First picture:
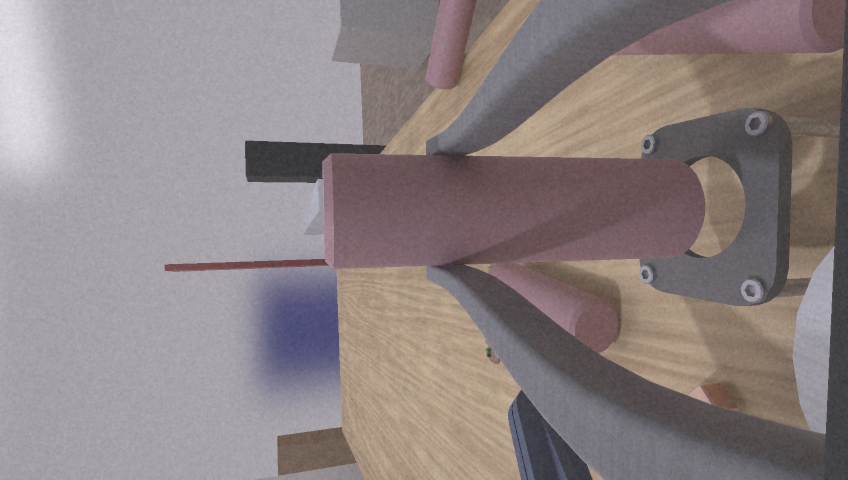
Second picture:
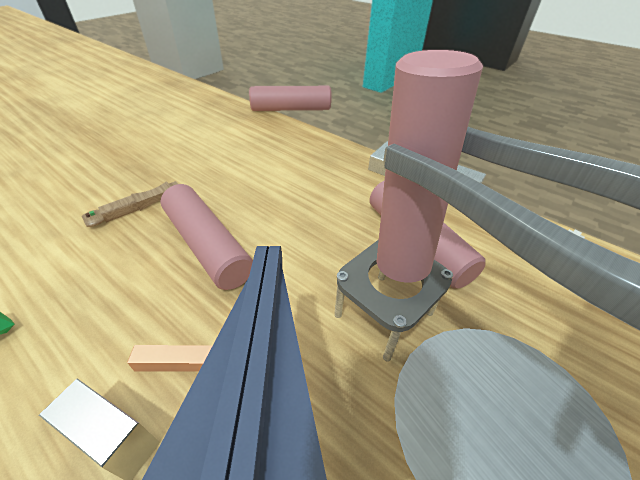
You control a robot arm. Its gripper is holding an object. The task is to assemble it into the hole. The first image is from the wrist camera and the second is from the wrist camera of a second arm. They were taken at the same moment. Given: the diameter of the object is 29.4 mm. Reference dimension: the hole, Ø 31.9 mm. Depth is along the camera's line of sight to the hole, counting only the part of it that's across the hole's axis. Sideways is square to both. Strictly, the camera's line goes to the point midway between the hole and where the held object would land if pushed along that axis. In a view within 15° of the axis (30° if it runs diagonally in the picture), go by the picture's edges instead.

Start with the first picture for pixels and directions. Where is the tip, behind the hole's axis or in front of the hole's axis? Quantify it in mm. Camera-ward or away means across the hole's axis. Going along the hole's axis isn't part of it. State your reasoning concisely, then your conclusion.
The first picture: tip at (673,208), hole at (698,207)
The second picture: tip at (403,264), hole at (395,276)
Let g be the gap along the axis, d the offset away from the first picture's camera, and s the offset downward in the first picture
s ≈ 0.4 mm
In the first picture it looks 6.7 mm out along the axis: 0.69 g + 0.73 d = 6.7
In the second picture it looks 2.2 mm across the axis (right is positive): -0.9 d - 0.43 s = 2.2
Solving: g = 12.5 mm, d = -2.6 mm
Answer: 2.6 mm in front
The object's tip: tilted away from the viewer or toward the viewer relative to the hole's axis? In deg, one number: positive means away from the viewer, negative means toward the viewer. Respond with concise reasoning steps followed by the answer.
Tip at (673,208)
50 mm back along its center line: (517,210)
If it were straight, that would be at (524,209)
The difference has a component of 8.1 px away from the viewer
At about 1.77 px/mm, that's 8.1 / 1.77 = 4.6 mm
Its tail end leans asin(4.6 / 50) = 5° that way, so its tip points toward the viewer
Answer: -5
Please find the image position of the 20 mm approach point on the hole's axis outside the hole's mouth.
(646,207)
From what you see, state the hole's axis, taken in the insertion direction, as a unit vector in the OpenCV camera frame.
[0.95, -0.03, 0.31]
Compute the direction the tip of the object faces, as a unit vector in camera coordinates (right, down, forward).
[0.98, -0.02, 0.22]
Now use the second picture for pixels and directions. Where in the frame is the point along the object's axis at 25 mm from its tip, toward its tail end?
(409,229)
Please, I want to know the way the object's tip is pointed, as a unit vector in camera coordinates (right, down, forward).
[0.05, 0.76, 0.65]
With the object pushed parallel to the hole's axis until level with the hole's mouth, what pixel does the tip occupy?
(399,279)
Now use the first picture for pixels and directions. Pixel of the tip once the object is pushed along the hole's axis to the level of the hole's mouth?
(705,208)
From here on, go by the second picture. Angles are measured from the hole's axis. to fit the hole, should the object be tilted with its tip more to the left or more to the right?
left
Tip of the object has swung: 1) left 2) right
2
